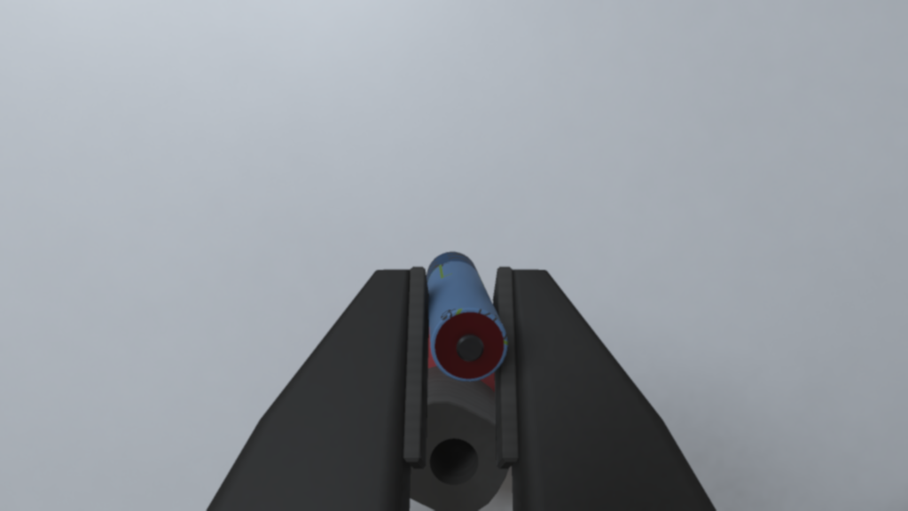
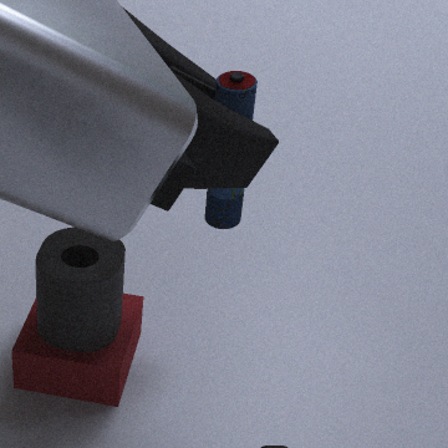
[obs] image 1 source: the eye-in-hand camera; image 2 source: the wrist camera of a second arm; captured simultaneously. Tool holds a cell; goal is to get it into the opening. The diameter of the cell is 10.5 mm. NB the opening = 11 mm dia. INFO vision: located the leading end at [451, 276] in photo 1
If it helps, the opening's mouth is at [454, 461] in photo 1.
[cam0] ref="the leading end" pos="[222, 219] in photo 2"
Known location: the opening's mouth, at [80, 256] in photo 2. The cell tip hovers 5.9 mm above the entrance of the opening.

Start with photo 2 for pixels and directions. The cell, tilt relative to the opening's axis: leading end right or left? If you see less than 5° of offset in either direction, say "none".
none

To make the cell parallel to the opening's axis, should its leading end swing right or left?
Left

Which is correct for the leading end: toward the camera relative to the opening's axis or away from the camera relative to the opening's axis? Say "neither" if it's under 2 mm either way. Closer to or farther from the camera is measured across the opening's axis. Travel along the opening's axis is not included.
Away

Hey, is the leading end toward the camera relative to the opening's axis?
No

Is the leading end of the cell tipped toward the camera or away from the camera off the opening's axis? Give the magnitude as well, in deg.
Away, 4°

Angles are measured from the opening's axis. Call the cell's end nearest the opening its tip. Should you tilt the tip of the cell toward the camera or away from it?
toward

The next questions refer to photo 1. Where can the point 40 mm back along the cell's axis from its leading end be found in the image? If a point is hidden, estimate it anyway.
[467, 336]

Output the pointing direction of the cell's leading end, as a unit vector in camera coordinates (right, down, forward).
[-0.07, -0.17, 0.98]

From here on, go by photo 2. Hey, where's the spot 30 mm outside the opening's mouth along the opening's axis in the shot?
[81, 163]

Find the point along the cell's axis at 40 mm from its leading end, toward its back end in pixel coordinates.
[235, 94]

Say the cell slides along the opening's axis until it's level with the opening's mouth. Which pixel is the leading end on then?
[220, 235]

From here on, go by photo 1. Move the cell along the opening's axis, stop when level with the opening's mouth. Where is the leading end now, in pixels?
[451, 271]
